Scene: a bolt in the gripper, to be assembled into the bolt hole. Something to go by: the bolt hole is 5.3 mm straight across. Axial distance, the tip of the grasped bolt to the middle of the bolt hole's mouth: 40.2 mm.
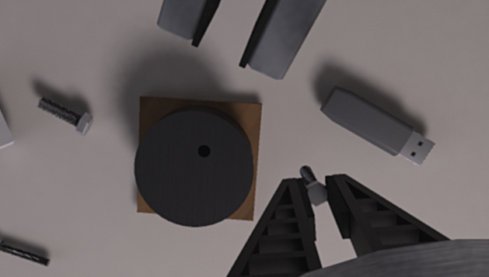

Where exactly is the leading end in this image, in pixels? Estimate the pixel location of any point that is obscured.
[305, 170]
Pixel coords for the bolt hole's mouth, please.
[204, 151]
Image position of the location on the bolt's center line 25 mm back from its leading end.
[316, 192]
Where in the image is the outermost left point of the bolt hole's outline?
[197, 151]
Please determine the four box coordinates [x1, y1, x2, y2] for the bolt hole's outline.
[197, 144, 210, 157]
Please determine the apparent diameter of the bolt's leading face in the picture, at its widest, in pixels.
12 px
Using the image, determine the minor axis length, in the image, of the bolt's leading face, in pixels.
11 px
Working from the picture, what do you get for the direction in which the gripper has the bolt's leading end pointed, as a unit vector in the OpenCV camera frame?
[0.04, -0.22, 0.97]
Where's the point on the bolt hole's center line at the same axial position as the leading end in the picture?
[194, 176]
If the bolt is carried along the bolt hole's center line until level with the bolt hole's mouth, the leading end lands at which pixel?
[294, 145]
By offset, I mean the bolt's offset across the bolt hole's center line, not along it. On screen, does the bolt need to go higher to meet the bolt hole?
No
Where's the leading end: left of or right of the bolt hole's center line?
Right
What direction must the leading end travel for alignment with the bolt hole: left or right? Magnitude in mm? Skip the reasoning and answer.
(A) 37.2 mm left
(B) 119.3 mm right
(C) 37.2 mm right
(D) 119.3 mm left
A
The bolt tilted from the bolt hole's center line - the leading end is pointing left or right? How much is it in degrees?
Left, 1°
